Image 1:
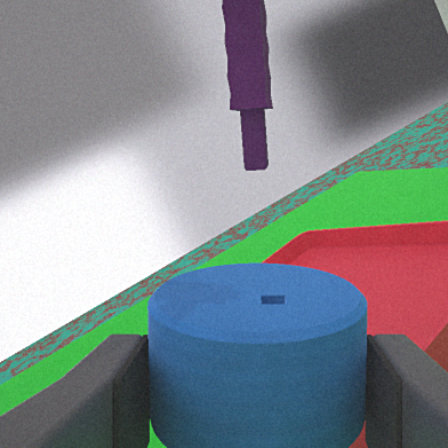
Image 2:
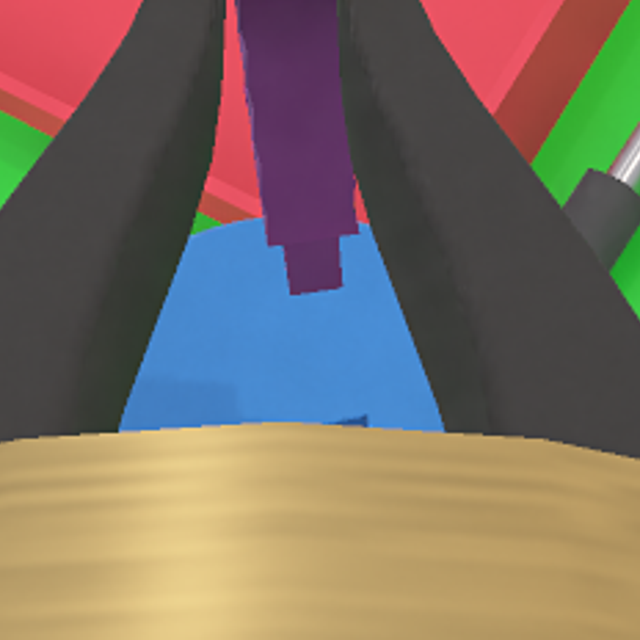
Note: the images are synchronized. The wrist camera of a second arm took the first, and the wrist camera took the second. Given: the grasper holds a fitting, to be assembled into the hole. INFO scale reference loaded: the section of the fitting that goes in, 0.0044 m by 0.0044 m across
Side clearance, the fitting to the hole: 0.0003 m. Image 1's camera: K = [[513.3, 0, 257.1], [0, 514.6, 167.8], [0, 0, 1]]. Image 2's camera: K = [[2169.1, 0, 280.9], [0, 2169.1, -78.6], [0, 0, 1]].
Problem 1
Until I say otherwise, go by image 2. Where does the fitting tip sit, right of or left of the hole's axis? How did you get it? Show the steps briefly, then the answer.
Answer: Tip at (313, 273), hole at (347, 443)
Gap along the axis ≈ 26.3 mm
Pushed straight in, it lands at (310, 449)
Its miss has a component of 36.8 px left
Scale that way ≈ 11.07 px/mm
Offset = 36.8 / 11.07 = 3.3 mm
Final answer: Left
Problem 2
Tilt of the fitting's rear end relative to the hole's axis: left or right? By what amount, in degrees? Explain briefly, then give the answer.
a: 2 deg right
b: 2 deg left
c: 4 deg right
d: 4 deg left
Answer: Tip at (313, 273)
30 mm back along its center line: (287, 26)
If it were straight, that would be at (317, 23)
The difference has a component of 29.7 px left
At about 13.85 px/mm, that's 29.7 / 13.85 = 2.1 mm
Its rear end leans asin(2.1 / 30) = 4° that way, so its tip points right
Final answer: d
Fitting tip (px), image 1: (256, 169)
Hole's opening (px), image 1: (273, 299)
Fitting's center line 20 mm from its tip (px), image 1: (249, 67)
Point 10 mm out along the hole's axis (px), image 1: (273, 250)
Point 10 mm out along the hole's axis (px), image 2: (349, 380)
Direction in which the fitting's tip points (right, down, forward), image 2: [0.07, 0.71, 0.70]
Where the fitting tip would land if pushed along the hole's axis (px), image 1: (256, 298)
